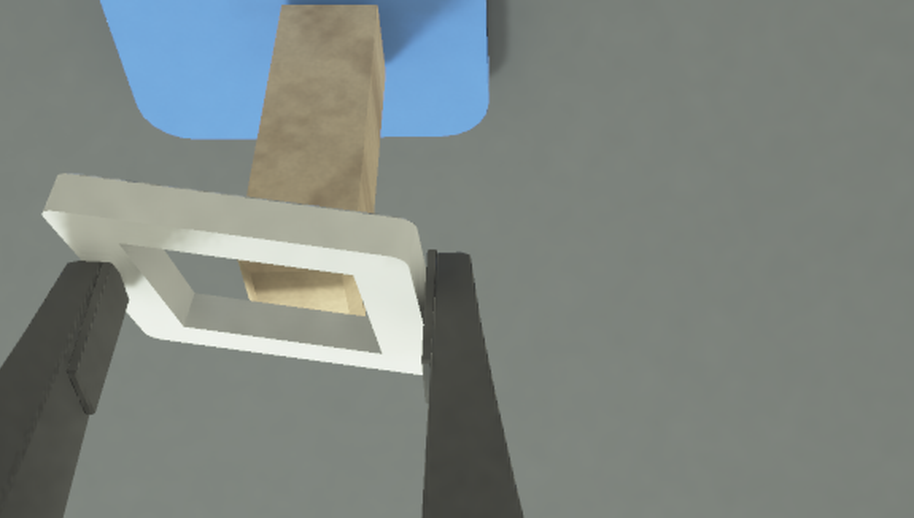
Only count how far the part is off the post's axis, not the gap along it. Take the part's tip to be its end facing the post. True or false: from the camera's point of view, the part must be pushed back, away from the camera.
True
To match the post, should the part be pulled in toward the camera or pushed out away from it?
Pushed out
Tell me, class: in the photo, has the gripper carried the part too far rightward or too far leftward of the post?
It has carried it too far leftward.
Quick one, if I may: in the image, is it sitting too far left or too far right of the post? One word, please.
left
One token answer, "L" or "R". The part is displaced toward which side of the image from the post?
L
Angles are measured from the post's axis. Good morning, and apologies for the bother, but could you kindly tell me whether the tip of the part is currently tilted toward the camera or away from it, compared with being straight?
Toward
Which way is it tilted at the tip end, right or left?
right
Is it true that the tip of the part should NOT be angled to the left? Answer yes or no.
no
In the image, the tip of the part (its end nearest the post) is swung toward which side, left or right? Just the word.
right
